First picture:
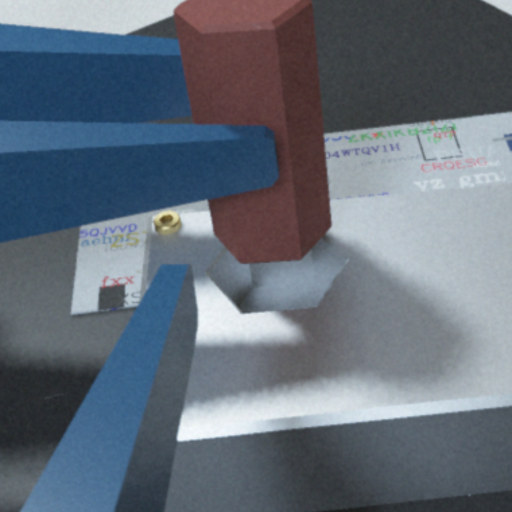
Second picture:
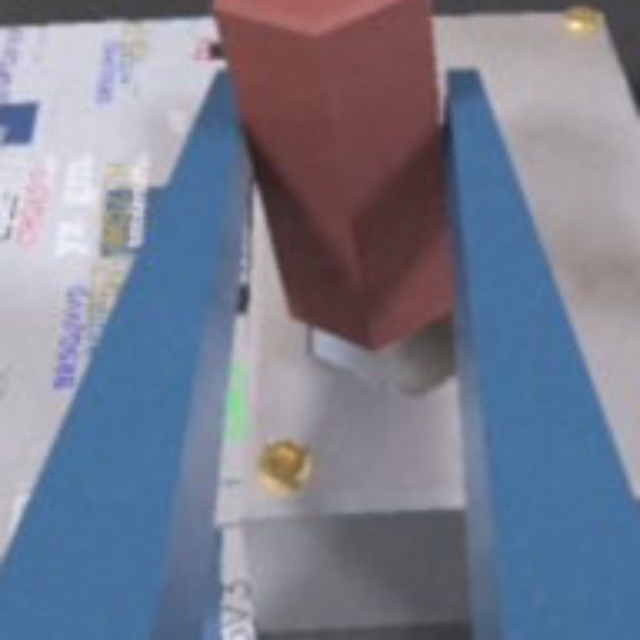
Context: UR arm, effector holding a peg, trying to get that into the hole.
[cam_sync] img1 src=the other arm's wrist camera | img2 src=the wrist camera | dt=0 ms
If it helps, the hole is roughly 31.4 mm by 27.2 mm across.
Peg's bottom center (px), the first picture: [273, 233]
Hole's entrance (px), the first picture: [277, 265]
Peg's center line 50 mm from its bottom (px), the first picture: [245, 28]
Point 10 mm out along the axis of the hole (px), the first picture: [272, 232]
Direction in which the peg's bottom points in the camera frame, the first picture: [0.04, 0.80, 0.61]
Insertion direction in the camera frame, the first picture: [0.03, 0.72, 0.69]
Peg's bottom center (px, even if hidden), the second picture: [374, 278]
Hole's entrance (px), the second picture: [404, 302]
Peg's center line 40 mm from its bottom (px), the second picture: [337, 63]
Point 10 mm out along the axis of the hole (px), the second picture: [405, 256]
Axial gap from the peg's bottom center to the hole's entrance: 6 mm
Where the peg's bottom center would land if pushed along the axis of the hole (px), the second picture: [374, 304]
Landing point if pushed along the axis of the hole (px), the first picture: [276, 251]

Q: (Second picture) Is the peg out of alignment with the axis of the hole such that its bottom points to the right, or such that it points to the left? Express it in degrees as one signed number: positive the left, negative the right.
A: -6

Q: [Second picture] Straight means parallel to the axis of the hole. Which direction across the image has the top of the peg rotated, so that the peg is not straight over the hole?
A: Left

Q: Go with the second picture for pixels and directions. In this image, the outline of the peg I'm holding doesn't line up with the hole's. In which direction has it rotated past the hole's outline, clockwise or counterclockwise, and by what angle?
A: Clockwise, 3°.

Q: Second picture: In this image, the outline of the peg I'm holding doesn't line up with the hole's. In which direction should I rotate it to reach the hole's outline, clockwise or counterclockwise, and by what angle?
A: Counterclockwise, 3°.

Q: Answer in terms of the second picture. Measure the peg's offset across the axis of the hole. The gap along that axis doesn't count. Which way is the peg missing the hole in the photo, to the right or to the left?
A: It's missing it to the left.

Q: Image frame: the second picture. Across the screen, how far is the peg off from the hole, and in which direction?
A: 4 mm to the left

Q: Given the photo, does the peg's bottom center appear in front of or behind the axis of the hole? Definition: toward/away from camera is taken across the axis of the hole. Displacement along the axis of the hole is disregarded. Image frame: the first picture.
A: Behind

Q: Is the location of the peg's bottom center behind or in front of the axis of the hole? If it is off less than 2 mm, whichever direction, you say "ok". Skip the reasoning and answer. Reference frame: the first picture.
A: Behind
